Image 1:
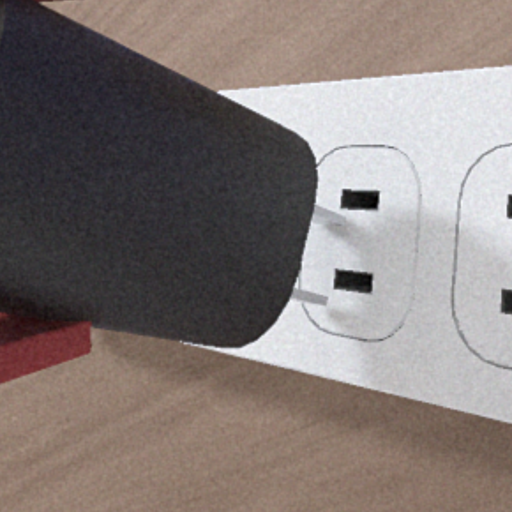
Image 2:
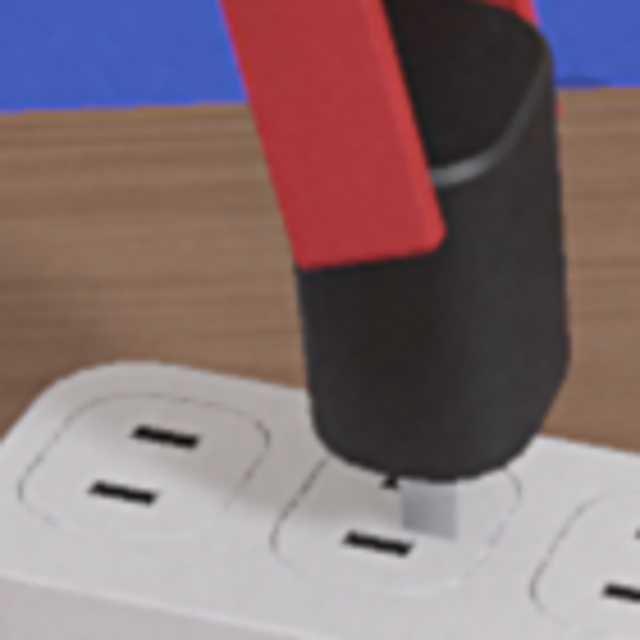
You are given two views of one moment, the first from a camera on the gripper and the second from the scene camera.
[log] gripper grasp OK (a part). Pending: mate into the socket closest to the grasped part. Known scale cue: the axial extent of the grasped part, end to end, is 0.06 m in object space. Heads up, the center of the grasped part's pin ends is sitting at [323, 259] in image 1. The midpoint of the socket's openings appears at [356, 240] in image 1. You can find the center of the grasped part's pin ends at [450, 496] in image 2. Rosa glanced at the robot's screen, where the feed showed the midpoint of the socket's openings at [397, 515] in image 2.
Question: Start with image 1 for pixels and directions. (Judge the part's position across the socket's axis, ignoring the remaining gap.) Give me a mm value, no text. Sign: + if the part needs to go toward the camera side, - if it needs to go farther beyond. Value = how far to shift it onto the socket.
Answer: 5.3

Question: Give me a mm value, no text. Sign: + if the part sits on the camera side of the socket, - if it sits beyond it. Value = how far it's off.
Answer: -5.3
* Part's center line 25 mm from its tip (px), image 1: [197, 218]
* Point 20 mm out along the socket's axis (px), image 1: [258, 234]
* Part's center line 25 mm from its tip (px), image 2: [436, 332]
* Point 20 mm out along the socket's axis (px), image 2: [396, 363]
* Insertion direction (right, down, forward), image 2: [-0.06, 0.81, 0.59]
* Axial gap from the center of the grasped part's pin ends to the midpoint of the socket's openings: 1.5 mm
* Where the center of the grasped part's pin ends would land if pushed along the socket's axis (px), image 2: [450, 507]
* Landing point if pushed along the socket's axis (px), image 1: [330, 260]

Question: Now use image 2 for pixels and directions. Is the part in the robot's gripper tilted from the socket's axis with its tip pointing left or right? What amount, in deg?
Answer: 4 degrees right

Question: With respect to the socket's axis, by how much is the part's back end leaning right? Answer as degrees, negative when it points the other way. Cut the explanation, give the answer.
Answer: -4

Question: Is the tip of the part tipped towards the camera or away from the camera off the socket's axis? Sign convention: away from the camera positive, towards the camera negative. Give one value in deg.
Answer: 11

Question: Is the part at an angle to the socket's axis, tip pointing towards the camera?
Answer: No
